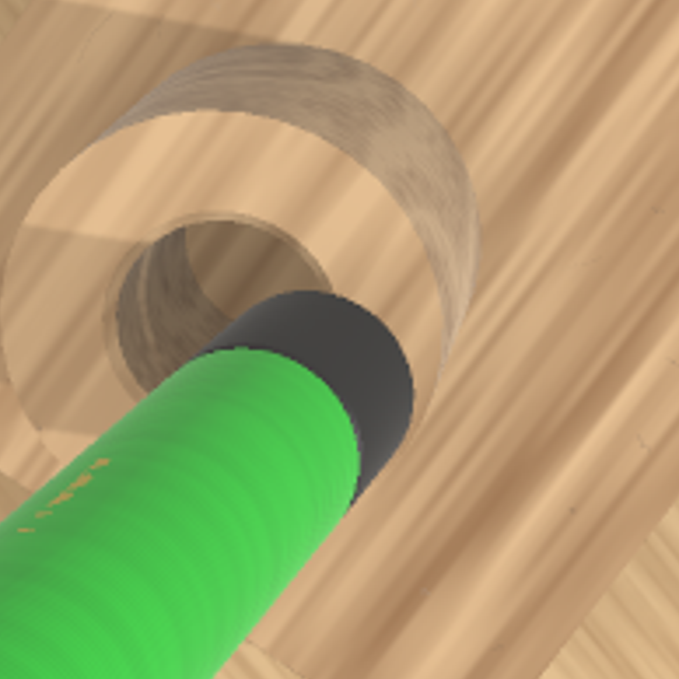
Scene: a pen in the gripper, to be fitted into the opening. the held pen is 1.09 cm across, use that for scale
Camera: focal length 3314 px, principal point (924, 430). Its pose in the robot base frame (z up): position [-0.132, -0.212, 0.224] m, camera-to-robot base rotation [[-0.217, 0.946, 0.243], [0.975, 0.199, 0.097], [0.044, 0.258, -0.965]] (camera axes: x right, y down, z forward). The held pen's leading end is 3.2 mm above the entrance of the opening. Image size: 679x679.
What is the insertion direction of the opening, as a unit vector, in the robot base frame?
[0.00, 0.00, -1.00]
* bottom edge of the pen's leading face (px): (320, 466)
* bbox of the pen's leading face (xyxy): [234, 304, 399, 466]
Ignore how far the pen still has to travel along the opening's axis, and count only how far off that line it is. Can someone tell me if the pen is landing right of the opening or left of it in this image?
It's landing right of it.
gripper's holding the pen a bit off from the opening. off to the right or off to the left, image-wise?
to the right
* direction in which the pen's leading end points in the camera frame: [0.06, -0.26, 0.96]
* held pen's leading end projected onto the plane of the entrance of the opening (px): (324, 371)
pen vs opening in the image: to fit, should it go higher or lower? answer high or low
high
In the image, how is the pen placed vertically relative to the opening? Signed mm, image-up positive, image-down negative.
-2.5 mm
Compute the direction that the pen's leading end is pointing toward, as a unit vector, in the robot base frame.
[-0.02, 0.10, -0.99]
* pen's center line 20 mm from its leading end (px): (217, 488)
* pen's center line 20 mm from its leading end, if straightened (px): (261, 488)
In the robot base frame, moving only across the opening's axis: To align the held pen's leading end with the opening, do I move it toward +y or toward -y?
-y
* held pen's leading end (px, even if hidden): (316, 386)
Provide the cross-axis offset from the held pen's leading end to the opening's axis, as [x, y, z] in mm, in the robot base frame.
[-1.3, -5.8, 0.0]
